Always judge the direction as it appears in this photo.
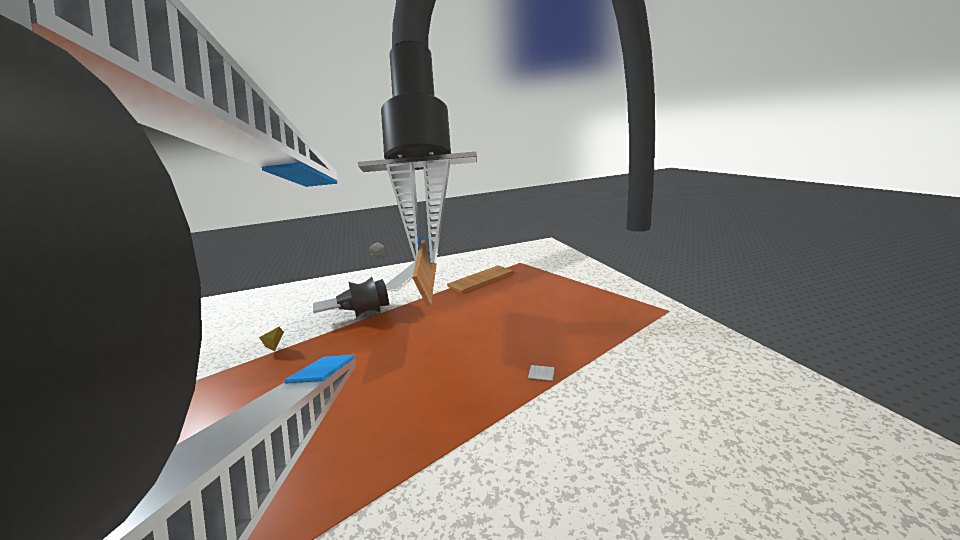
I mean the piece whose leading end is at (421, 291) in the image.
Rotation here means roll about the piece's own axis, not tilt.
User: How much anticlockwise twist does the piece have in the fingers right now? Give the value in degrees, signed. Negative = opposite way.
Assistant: 17

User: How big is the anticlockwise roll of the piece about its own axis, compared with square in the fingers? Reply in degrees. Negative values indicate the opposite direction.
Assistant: 17
